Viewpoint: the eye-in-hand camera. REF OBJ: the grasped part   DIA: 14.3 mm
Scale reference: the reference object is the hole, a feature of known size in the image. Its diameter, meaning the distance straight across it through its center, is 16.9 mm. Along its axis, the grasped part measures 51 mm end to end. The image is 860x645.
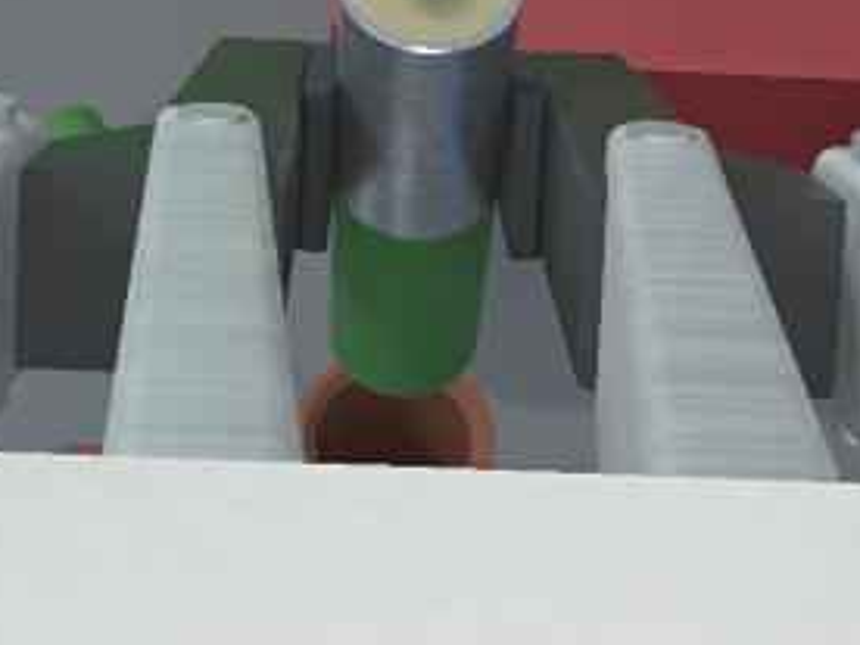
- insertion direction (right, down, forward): [-0.05, 0.72, 0.69]
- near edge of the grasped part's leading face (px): (398,399)
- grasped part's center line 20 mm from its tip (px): (413,208)
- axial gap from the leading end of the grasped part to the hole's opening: 27 mm
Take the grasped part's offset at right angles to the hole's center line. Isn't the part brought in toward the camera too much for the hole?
Yes
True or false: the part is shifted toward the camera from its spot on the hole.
True
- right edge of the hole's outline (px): (472,442)
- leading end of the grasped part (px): (403,332)
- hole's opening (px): (394,436)
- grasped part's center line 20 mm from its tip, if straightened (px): (413,208)
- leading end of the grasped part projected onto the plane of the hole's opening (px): (392,473)
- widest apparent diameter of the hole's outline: 157 px
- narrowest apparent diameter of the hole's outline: 143 px
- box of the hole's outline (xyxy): [315, 366, 472, 510]
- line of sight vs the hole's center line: 29°
